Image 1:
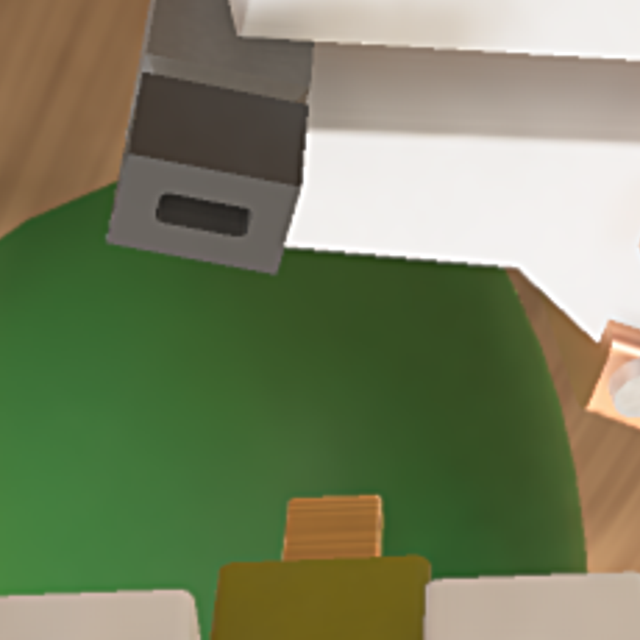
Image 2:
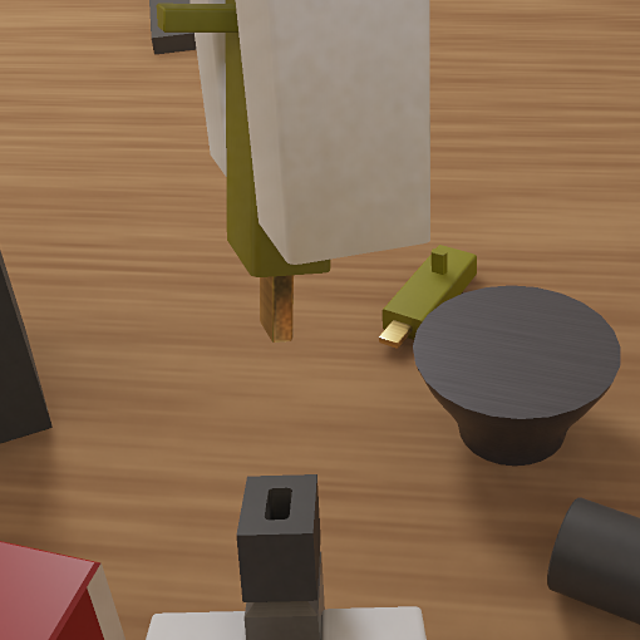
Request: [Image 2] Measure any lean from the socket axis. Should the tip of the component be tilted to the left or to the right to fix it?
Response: The tip should be tilted to the right.
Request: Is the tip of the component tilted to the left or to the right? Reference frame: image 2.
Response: The tip is tilted to the left.
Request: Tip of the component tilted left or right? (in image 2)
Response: Left
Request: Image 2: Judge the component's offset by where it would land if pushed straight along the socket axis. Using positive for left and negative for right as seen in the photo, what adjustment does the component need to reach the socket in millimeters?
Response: +1 mm
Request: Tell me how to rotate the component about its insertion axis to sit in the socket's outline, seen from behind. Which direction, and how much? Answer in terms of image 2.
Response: Clockwise, 17.8 degrees
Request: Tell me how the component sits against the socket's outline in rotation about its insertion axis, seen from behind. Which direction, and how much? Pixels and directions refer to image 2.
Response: Counterclockwise, 17.8 degrees
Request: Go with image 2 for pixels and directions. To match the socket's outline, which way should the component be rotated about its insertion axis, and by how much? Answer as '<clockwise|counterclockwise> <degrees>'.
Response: clockwise 17.8
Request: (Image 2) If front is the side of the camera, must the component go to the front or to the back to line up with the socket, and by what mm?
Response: To the back, 8 mm.
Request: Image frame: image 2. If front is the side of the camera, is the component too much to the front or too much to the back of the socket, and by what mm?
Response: Too much to the front, 8 mm.
